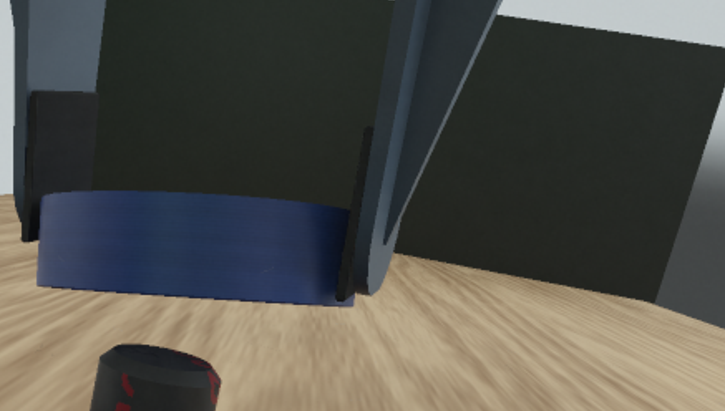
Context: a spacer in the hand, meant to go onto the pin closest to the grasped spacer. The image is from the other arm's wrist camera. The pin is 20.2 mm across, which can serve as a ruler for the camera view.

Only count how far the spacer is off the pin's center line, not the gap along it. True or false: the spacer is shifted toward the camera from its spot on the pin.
False

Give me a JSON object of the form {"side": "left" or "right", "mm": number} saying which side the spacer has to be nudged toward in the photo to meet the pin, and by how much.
{"side": "left", "mm": 2.8}

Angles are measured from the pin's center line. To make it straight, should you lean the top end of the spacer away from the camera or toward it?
toward

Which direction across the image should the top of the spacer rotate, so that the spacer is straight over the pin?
Right
